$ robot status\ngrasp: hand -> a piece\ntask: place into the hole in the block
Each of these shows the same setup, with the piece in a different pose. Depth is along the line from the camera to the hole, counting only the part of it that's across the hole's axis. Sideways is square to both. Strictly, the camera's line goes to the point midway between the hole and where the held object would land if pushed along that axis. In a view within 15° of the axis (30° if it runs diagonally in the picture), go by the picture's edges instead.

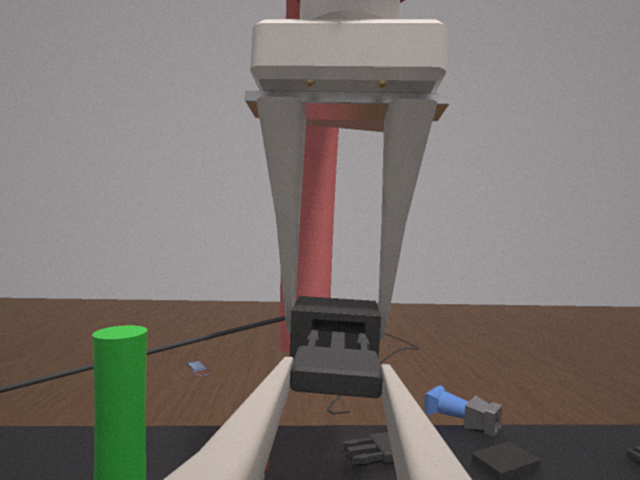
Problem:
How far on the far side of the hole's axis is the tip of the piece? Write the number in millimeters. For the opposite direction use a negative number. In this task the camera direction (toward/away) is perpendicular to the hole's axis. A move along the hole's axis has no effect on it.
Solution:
0.0
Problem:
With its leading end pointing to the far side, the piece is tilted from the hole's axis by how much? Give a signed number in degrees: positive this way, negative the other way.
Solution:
0
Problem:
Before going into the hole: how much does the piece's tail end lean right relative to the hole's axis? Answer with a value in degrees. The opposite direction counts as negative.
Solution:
0
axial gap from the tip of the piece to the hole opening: 16.8 mm

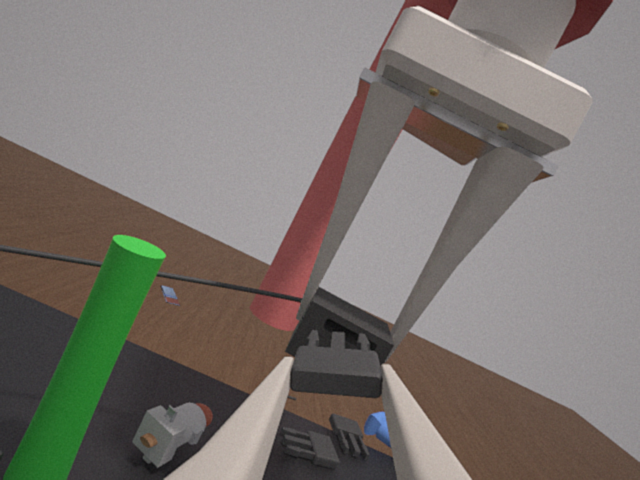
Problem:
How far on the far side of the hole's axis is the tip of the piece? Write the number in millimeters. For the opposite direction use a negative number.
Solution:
-3.1
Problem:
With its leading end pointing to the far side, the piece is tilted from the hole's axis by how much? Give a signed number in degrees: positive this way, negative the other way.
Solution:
1
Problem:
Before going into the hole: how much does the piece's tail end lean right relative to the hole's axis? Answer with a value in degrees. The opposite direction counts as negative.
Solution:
1
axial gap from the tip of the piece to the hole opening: 11.9 mm

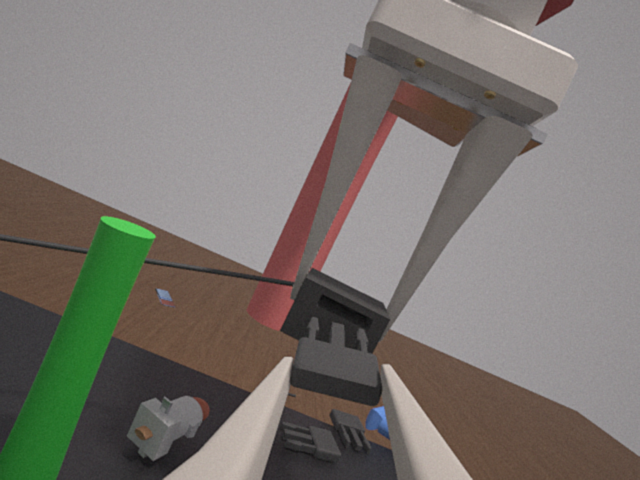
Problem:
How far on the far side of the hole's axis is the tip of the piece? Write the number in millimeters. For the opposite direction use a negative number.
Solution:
4.9
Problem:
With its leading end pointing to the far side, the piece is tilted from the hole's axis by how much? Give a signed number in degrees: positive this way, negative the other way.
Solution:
-7
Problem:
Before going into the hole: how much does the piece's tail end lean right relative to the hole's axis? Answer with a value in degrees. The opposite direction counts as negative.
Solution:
1
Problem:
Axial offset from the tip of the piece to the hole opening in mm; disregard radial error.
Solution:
Can't tell exactly from nearly end-on: roughly 7 to 26 mm. A side view would settle it.

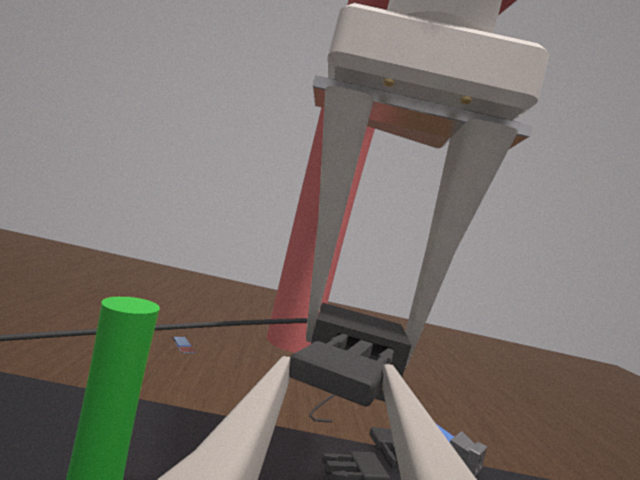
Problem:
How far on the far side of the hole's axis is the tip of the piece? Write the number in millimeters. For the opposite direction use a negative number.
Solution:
-1.8
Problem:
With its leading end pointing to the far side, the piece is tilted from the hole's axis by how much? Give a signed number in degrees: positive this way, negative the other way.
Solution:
8
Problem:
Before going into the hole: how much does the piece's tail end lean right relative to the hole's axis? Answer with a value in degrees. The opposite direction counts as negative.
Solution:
-17
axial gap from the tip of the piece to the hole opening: 6.3 mm

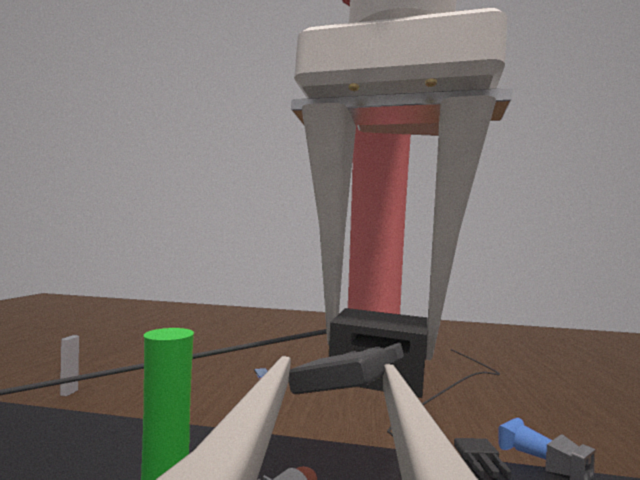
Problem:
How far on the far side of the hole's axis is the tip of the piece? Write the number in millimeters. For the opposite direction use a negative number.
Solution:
1.8
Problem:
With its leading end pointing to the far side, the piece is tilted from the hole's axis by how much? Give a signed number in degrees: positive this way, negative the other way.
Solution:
1
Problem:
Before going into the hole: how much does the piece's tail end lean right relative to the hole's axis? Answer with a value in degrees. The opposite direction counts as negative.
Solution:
-16
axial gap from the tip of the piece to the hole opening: 9.8 mm
